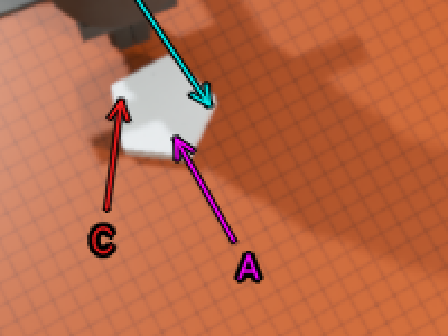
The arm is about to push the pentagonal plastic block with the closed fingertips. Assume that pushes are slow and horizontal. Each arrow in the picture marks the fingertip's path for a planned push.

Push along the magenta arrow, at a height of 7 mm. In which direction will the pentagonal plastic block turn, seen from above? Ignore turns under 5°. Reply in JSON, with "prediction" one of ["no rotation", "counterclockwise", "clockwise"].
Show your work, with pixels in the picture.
The push goes from [233, 241] to [176, 139].
In the picture, it goes mostly up.
The center of mass is at [162, 111].
The push's line passes through the center of mass.
Pushing up, through the center of mass, slides it with almost no turn.
Answer: {"prediction": "no rotation"}
